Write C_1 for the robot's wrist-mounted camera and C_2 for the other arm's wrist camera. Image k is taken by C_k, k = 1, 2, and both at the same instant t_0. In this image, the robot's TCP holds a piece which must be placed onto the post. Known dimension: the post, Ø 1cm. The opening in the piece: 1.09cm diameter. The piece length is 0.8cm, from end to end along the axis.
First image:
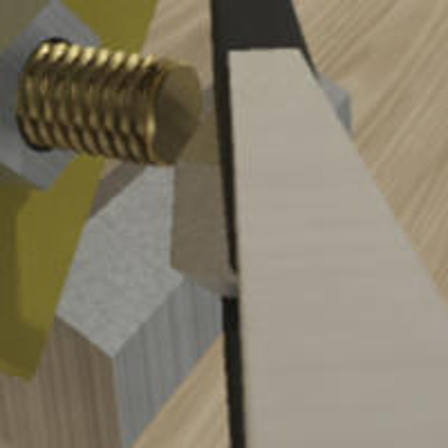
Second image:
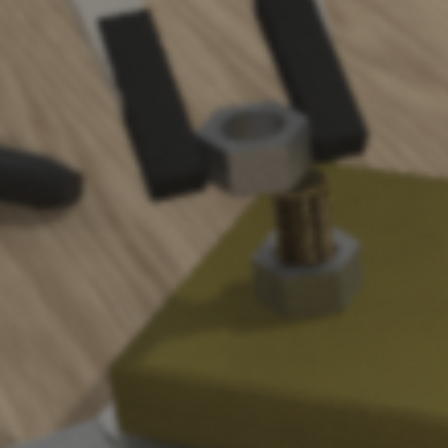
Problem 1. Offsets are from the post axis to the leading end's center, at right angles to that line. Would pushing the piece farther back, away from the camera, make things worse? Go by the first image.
Yes

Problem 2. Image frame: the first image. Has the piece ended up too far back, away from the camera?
Yes

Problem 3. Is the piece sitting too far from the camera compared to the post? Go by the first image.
Yes

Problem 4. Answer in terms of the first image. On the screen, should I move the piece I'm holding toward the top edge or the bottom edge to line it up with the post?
top

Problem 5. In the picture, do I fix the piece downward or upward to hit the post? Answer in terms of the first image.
Fix it upward in the picture.

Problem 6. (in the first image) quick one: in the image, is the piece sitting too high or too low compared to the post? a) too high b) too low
b
